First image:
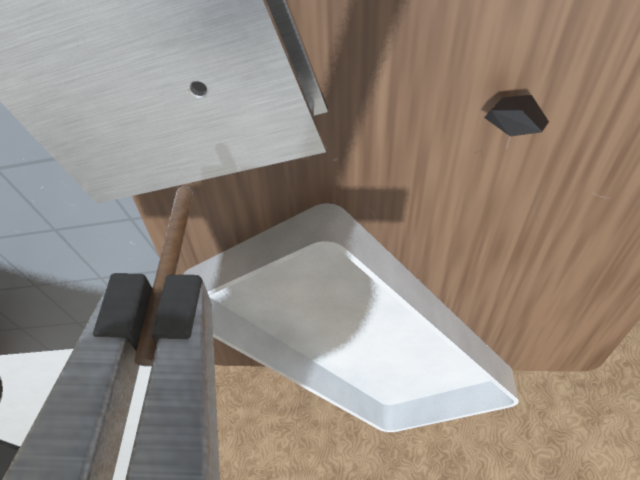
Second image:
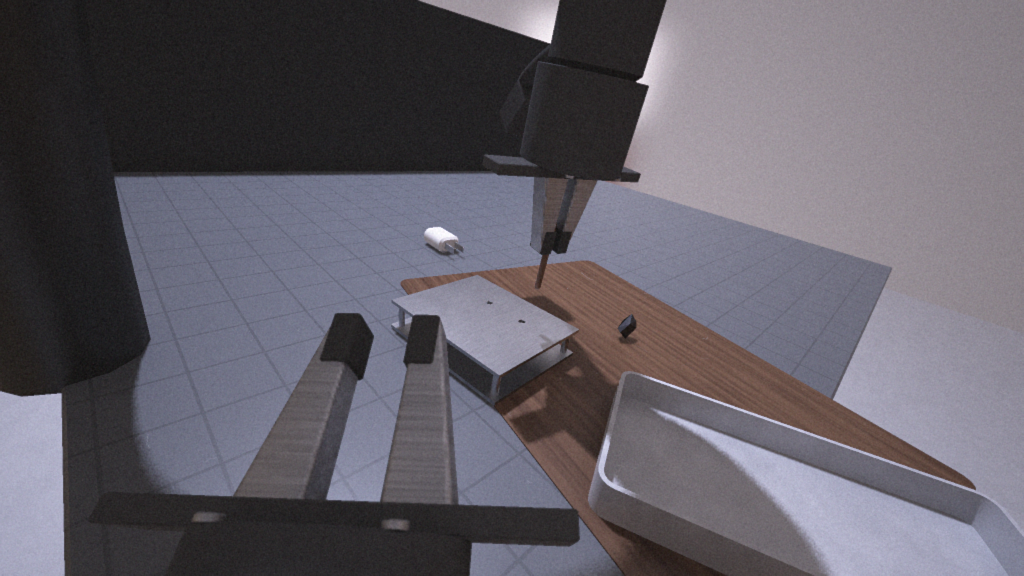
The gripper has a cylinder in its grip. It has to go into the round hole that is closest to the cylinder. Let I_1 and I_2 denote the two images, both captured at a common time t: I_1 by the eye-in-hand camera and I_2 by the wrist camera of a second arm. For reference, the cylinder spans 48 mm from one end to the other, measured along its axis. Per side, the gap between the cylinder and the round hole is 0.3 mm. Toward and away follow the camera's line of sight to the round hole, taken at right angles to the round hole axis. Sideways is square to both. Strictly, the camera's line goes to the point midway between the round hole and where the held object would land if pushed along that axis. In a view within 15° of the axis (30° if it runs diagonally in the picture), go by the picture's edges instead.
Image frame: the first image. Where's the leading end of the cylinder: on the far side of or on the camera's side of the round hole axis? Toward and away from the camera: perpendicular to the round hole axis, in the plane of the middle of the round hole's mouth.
far side
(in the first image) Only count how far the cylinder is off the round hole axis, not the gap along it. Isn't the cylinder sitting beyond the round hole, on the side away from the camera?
Yes
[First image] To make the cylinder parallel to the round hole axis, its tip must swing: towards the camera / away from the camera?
away
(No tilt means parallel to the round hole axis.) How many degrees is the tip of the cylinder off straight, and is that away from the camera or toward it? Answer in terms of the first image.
3.5°, toward the camera
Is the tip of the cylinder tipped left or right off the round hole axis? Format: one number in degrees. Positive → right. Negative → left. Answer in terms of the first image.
-1.6
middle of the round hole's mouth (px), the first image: (198, 89)
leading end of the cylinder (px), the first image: (186, 188)
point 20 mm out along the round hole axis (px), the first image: (184, 135)
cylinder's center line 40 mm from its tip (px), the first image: (152, 329)
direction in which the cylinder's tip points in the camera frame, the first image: [0.03, -0.82, 0.58]
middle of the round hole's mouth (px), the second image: (521, 321)
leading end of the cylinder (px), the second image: (536, 288)
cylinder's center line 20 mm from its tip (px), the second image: (543, 262)
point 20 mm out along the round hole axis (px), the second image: (526, 296)
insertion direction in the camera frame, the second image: [-0.16, 0.89, 0.43]
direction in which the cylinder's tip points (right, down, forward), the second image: [-0.19, 0.86, 0.47]
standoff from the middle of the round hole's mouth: 30 mm
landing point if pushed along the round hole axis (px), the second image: (529, 327)
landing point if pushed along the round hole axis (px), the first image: (206, 115)
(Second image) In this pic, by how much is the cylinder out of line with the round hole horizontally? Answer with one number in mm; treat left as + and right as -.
-6 mm
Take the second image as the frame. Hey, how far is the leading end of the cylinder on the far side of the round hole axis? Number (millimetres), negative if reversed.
-7
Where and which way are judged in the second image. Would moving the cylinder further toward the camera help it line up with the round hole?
No
